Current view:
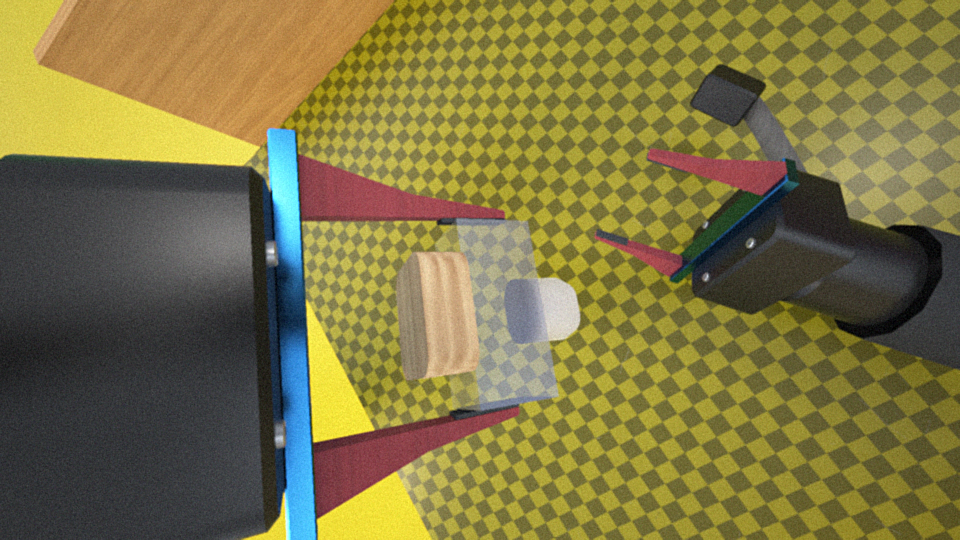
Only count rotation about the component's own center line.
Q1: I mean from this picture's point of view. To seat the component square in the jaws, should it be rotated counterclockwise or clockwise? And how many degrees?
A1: Clockwise, 12.8°
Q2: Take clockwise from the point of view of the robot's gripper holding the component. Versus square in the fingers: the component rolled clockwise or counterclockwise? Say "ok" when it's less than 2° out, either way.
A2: Counterclockwise
